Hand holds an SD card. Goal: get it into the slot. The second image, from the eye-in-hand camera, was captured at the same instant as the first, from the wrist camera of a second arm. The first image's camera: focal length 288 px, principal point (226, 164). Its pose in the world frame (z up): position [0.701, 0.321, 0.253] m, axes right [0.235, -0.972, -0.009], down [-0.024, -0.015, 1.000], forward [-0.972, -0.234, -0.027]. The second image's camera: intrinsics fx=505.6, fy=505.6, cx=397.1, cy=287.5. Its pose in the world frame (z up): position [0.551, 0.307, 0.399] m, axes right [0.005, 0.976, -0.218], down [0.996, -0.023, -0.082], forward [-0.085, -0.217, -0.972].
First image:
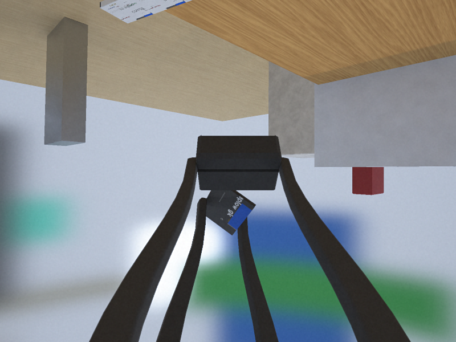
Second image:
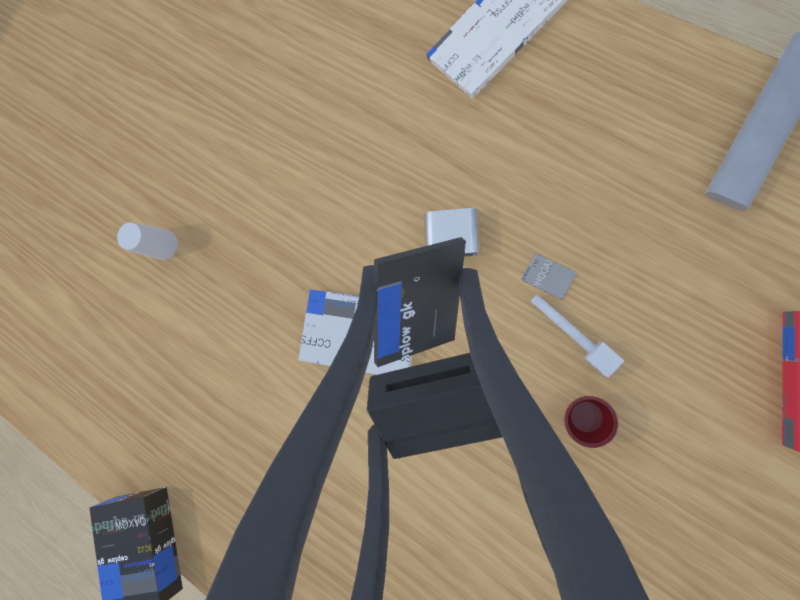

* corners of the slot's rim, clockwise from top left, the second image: (385, 384), (469, 365), (470, 372), (385, 392)
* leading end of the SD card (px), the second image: (415, 351)
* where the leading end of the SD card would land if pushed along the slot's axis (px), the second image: (427, 378)
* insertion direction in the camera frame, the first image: [0.00, -0.67, -0.74]
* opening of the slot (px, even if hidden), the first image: (237, 179)
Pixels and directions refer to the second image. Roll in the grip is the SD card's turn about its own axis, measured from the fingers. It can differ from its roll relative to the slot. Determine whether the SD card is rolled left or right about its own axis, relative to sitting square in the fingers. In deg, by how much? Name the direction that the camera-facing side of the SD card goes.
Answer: right, 30°
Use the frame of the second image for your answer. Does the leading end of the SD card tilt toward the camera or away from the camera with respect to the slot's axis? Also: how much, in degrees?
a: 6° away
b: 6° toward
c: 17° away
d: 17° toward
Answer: a
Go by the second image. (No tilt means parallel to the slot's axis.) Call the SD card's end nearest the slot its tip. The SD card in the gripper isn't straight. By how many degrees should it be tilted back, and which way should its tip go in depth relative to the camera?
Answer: 6°, tip toward the camera
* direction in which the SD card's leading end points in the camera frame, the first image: [0.35, -0.63, -0.70]
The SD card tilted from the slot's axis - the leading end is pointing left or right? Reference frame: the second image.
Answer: left
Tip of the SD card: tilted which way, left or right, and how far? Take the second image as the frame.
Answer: 20° to the left
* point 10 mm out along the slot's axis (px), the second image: (416, 353)
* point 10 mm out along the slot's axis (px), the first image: (236, 191)
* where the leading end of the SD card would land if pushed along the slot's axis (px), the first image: (236, 179)
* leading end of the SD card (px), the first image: (236, 192)
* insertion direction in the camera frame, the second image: [0.33, 0.78, 0.53]
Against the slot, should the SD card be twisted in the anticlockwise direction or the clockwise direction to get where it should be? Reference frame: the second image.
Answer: clockwise
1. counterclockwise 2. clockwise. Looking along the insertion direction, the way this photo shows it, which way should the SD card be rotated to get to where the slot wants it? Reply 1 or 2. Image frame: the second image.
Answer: 2
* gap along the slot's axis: 10.6 mm
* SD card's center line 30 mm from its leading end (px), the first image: (217, 220)
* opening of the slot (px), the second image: (426, 378)
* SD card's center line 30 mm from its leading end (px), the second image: (421, 256)
